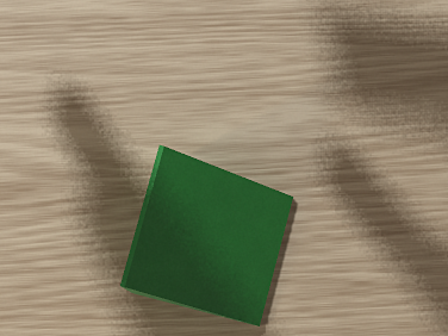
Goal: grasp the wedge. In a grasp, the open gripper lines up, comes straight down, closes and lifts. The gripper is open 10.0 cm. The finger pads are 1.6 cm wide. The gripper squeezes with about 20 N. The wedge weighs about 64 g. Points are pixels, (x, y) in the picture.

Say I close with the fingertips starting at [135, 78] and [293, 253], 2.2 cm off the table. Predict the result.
It slips out of the fingers as they lift.
